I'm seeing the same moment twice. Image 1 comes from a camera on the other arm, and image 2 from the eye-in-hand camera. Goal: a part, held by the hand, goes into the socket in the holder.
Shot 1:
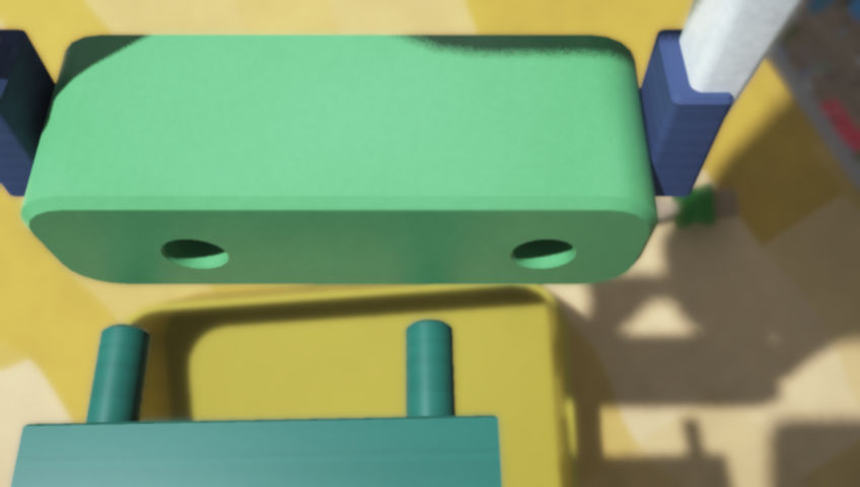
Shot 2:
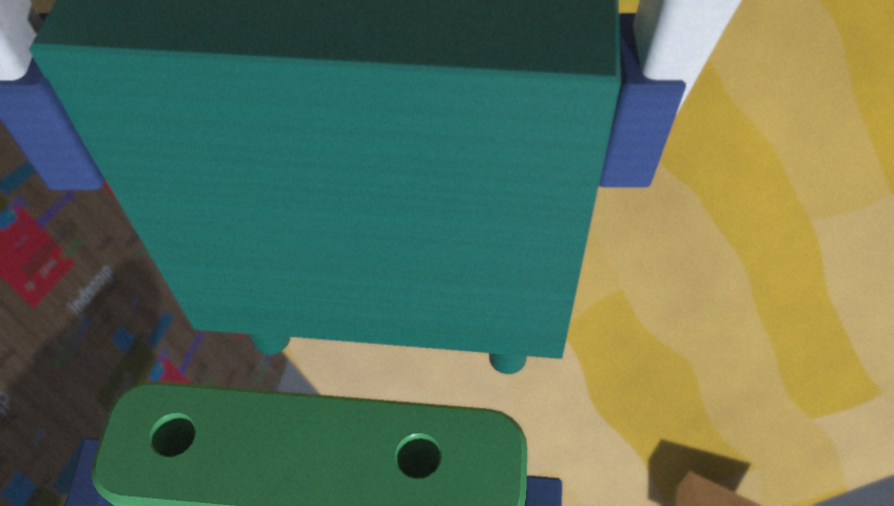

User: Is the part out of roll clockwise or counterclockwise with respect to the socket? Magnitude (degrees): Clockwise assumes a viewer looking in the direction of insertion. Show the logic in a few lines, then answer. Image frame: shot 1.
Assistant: Across its tip, its midline runs from [104, 330] to [451, 325]
Matched to the socket, that would run from [104, 331] to [451, 324]
So it's rolled about 1° clockwise
So: Clockwise, 1°

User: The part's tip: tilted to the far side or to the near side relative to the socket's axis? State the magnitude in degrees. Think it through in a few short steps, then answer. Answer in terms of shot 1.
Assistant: If it were straight, the part would be seen about 69° from end-on
It's seen about 70° from end-on
Its tail end leans 70 - 69 = 1° to the far side, so its tip points to the near side
So: Near side, 1°

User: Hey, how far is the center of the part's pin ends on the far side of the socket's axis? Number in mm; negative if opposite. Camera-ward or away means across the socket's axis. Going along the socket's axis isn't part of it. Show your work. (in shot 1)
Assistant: Shot 1: tip at [278, 327], socket at [369, 254]
Shot 2: tip at [389, 349], socket at [294, 445]
Let g be the gap along the axis, d the offset away from shot 1's camera, and s the offset to the right in shot 1
s ≈ -9.8 mm
In shot 1 it looks 9.7 mm out along the axis: 0.9 g + 0.44 d + 0.03 s = 9.7
In shot 2 it looks 19.6 mm across the axis (right is positive): 0.69 d - 0.72 s = 19.6
Solving: g = 2.2 mm, d = 18.2 mm
So: 18.2

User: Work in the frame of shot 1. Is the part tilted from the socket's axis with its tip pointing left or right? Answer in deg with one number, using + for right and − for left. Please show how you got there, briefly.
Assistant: Tip at [278, 327]
10 mm back along its center line: [273, 406]
If it were straight, that would be at [271, 405]
The difference has a component of 2.1 px right
At about 8.44 px/mm, that's 2.1 / 8.44 = 0.2 mm
Its tail end leans asin(0.2 / 10) = 1° that way, so its tip points left
So: -1

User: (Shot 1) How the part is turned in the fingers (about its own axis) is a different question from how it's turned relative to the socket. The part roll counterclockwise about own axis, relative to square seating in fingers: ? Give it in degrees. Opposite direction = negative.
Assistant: -6
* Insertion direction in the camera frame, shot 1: [0.00, -0.89, 0.45]
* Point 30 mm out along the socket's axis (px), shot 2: [254, 361]
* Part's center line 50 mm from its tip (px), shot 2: [350, 138]
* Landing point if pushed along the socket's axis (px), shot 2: [390, 355]
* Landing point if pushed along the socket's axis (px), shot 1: [280, 311]

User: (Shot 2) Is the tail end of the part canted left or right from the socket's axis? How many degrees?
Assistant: Left, 1°

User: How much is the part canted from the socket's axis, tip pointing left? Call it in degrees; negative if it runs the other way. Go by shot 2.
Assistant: -1

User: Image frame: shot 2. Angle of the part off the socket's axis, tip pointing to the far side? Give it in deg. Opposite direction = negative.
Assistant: -2

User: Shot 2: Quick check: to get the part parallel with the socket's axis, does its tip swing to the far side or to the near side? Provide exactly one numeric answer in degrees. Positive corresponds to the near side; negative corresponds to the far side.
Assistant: -2
